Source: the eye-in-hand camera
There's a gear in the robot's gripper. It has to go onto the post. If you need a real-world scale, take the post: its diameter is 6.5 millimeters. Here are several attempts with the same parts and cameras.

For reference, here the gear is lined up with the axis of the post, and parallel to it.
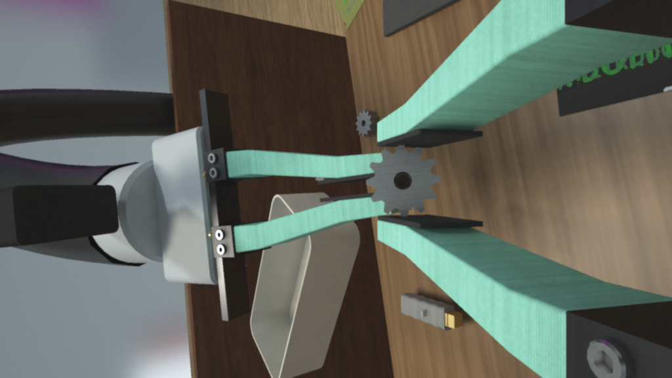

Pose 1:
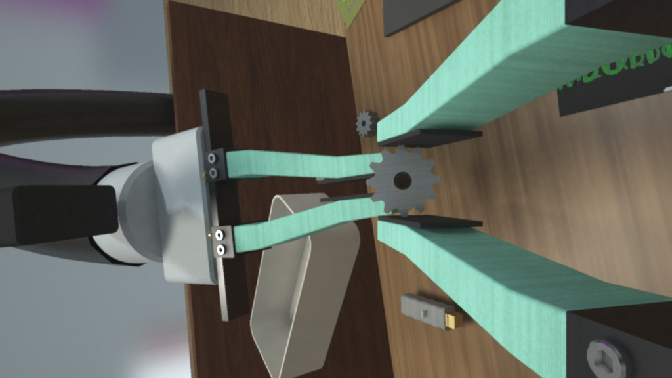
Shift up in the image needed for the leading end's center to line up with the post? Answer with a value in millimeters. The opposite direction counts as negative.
0.0
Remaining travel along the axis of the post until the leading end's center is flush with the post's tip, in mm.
Hard to tell from nearly end-on: about 0 to 3 mm. A side view would help.

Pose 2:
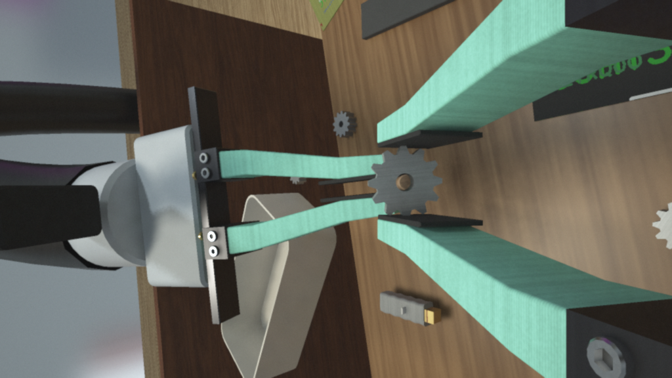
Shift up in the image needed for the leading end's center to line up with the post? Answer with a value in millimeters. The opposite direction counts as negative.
-0.1
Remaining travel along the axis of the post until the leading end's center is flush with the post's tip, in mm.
Hard to tell from nearly end-on: about 0 to 8 mm. A side view would help.

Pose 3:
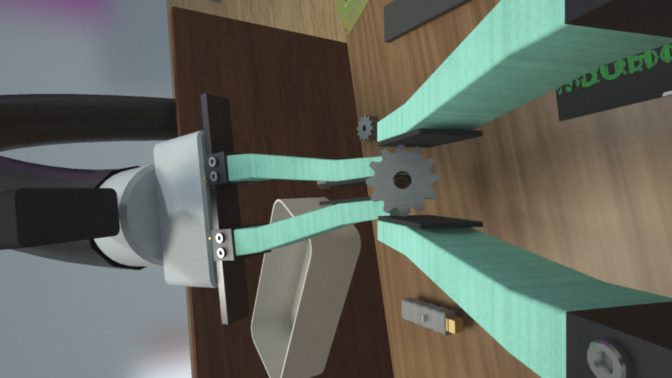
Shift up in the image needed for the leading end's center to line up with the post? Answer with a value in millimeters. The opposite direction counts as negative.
-1.1
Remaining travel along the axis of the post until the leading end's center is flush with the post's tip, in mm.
Hard to tell from nearly end-on: about 0 to 3 mm. A side view would help.

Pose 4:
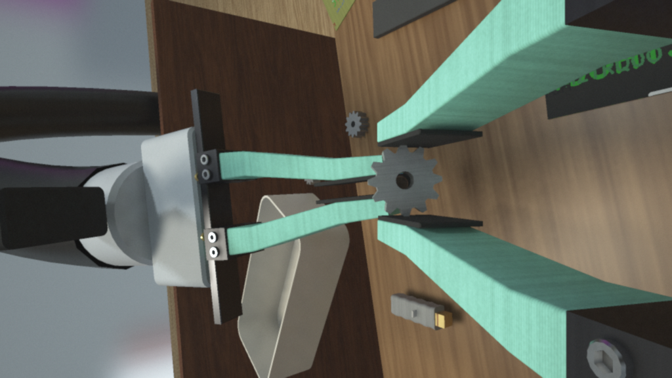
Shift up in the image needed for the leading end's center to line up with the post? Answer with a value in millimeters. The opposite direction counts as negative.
-1.1
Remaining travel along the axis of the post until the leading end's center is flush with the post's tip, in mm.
Hard to tell from nearly end-on: about 0 to 3 mm. A side view would help.

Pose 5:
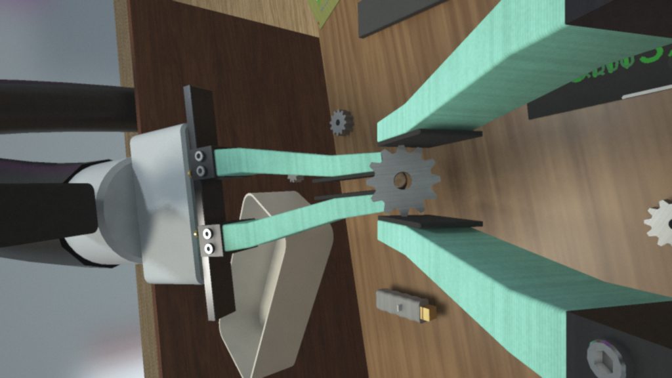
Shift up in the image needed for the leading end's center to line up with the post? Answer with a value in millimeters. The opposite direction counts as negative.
0.7
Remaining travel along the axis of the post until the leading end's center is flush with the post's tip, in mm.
Hard to tell from nearly end-on: about 0 to 9 mm. A side view would help.
